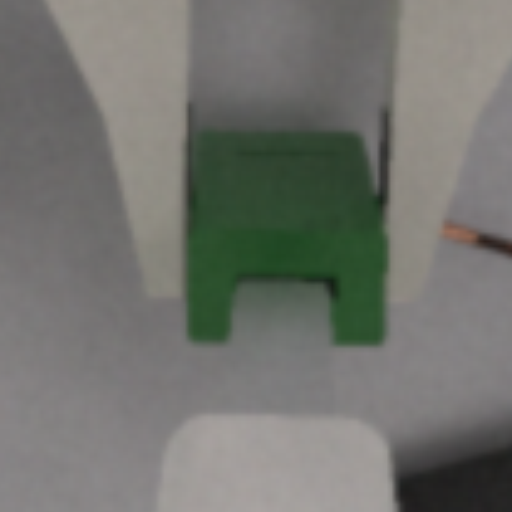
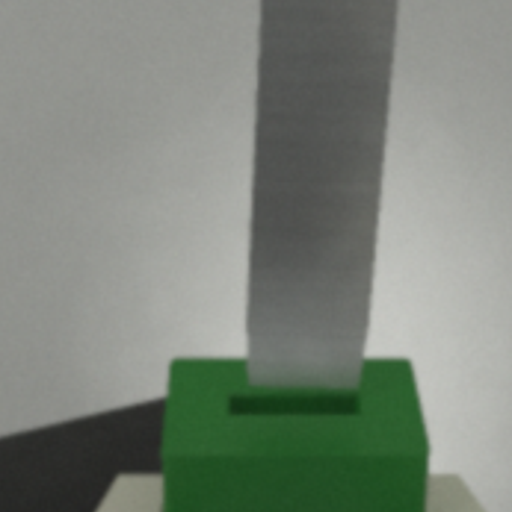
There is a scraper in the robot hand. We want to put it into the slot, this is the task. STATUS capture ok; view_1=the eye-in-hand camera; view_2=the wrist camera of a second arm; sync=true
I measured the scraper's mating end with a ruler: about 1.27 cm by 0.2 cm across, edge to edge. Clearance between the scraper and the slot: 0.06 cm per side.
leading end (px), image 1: (282, 284)
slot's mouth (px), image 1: (287, 288)
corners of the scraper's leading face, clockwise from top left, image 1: (239, 279), (324, 282), (324, 289), (239, 286)
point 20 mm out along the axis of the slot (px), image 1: (291, 338)
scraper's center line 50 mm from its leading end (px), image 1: (278, 418)
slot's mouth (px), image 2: (293, 403)
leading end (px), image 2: (302, 384)
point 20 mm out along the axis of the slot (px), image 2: (297, 242)
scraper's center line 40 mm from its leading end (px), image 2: (326, 35)
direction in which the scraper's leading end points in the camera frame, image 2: [-0.05, 0.93, 0.37]
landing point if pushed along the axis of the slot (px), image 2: (302, 414)
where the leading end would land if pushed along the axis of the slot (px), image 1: (281, 275)

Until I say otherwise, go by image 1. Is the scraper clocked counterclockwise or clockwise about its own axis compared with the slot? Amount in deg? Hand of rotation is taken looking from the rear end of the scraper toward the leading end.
0°

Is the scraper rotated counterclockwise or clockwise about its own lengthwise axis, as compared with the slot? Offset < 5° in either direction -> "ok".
ok

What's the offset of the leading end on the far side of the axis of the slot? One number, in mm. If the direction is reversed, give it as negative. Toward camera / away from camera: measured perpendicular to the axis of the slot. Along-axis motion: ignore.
-2.0

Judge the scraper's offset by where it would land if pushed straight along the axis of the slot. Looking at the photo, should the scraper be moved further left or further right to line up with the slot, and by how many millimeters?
Further right, 0.6 mm

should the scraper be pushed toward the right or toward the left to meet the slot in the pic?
toward the right

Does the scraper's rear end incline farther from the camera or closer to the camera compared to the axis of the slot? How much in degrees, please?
closer, 1°

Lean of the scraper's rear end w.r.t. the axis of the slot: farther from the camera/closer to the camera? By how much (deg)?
closer, 1°

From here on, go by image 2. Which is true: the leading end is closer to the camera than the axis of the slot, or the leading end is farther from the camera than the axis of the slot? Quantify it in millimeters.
closer, 1.9 mm
